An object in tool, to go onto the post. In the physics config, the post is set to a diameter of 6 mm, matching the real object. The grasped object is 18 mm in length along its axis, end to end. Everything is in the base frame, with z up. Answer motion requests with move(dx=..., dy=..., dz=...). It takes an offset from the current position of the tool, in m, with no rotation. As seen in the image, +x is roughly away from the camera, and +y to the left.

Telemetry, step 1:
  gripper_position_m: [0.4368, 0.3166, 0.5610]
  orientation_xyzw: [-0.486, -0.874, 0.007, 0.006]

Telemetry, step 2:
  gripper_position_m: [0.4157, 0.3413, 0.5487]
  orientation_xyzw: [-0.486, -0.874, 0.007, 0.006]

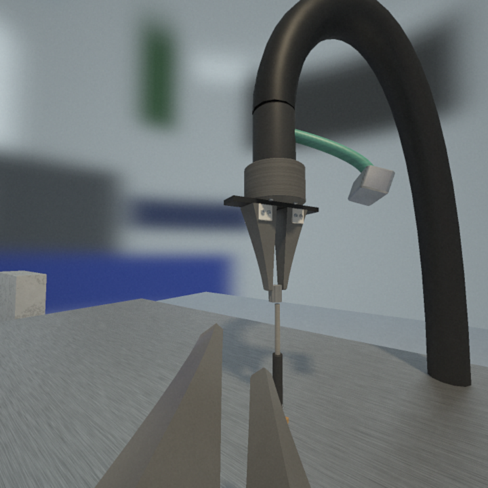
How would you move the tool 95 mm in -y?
move(dx=0.0000, dy=-0.0950, dz=0.0000)
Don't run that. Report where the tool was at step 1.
[0.4368, 0.3166, 0.5610]
